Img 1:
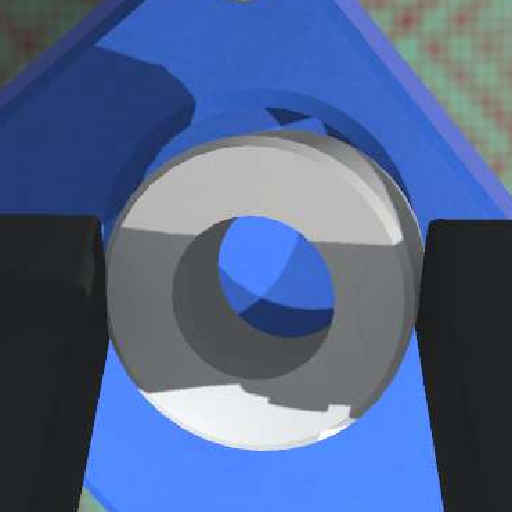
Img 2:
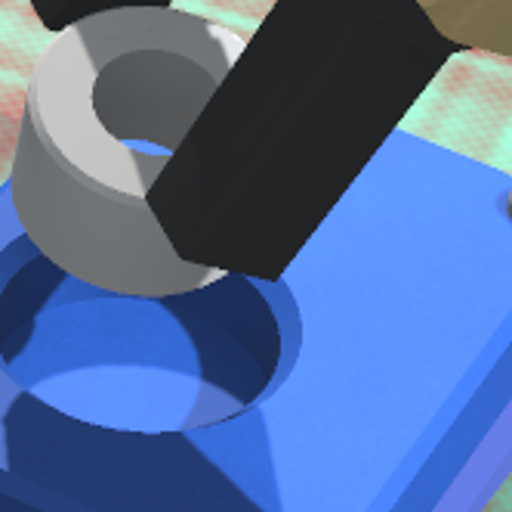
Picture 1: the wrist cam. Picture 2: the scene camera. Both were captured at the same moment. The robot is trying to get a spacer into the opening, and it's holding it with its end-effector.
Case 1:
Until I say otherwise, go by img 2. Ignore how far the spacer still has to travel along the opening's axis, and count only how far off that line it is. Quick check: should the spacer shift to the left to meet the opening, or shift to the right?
It should shift to the right.

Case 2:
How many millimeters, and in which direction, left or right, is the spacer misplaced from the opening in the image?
1.7 mm, left

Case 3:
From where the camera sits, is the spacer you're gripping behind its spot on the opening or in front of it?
Behind

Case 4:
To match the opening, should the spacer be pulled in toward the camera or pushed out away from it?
Pulled in

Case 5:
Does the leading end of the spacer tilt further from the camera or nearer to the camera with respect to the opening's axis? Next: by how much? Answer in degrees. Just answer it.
further, 11 deg

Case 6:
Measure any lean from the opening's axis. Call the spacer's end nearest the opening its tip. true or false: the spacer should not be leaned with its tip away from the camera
true

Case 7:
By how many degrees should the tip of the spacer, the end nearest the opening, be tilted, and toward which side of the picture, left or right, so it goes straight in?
4° to the right

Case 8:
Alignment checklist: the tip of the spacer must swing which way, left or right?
right
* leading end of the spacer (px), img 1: [287, 268]
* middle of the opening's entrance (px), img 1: [260, 247]
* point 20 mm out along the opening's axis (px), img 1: [258, 286]
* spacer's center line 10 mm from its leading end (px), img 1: [264, 288]
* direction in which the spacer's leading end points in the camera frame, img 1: [0.17, -0.16, 0.97]
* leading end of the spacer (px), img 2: [136, 192]
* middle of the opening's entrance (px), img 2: [138, 317]
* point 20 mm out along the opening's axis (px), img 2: [156, 168]
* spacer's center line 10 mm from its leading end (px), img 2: [151, 130]
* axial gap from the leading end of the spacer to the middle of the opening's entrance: 14.9 mm
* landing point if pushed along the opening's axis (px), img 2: [123, 301]
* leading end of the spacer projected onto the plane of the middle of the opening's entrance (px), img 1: [284, 241]

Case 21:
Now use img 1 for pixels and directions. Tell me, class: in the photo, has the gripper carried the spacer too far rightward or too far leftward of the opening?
It has carried it too far rightward.

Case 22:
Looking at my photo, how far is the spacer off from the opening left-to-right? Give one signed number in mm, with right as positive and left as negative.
+2.6 mm
